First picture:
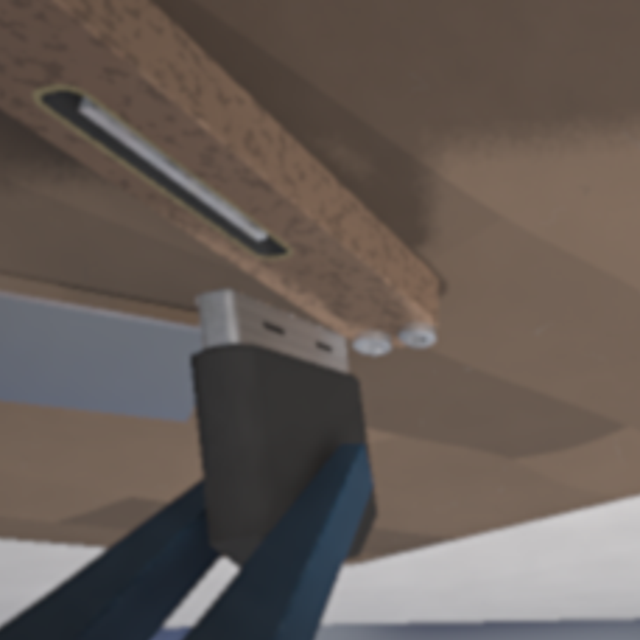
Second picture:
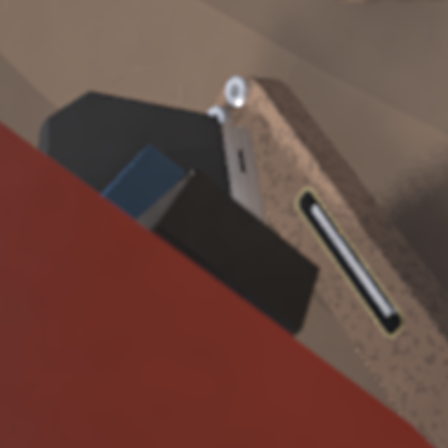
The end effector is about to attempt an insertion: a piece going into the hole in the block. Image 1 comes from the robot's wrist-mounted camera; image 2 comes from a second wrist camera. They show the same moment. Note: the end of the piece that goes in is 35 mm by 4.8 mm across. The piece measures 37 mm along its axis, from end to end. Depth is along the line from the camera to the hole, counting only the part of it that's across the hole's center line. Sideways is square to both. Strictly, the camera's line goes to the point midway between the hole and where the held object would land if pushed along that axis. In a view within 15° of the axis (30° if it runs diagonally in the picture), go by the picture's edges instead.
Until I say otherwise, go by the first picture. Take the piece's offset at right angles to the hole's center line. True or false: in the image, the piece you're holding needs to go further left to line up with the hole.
True
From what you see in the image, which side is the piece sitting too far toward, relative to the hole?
The right
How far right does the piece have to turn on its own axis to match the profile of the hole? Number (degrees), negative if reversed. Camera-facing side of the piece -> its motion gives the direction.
-11
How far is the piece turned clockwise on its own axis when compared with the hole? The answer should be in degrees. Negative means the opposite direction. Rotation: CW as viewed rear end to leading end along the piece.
11
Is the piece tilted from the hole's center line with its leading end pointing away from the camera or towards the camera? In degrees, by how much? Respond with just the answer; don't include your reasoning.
10° towards
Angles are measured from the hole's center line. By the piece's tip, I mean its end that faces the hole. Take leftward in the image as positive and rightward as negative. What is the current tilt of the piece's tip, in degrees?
14°
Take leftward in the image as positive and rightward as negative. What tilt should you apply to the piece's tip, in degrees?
-14°
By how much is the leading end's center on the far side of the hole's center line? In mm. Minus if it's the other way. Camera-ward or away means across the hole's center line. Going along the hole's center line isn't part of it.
12.1
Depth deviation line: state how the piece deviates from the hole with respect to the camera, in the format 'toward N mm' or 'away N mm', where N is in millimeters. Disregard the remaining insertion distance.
away 12.1 mm
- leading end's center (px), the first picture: (281, 318)
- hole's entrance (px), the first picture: (183, 187)
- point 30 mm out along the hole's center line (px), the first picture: (137, 396)
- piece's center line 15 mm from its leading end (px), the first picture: (293, 417)
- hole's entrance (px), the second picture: (347, 259)
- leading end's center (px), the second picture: (257, 201)
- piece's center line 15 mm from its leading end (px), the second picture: (182, 194)
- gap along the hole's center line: 10.9 mm
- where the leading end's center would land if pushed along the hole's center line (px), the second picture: (296, 196)
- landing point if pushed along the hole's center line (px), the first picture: (290, 257)
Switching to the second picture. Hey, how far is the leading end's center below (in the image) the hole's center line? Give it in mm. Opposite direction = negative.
-14.8
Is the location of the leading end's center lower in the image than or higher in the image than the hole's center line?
higher
